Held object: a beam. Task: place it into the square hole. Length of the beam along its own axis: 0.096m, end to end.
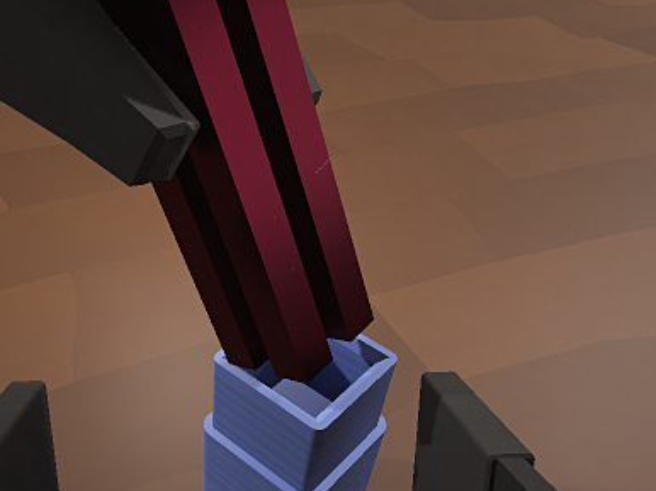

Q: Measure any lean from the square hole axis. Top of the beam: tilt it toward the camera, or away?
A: Toward
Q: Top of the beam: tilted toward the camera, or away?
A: Away
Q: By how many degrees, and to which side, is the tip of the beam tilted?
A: 24.0° to the right
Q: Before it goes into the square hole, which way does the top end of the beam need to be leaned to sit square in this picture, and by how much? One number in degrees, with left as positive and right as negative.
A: -24.0°
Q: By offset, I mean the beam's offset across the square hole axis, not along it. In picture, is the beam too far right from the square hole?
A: No
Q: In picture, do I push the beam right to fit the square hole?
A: Yes
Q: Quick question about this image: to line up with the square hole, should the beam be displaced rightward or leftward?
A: It should be displaced rightward.
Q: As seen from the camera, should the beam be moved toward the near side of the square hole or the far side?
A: far
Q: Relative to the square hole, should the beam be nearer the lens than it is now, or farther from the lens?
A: Farther
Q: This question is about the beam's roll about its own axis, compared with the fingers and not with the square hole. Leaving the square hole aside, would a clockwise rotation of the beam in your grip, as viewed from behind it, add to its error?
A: Yes
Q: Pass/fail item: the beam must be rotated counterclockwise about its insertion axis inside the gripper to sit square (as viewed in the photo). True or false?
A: True
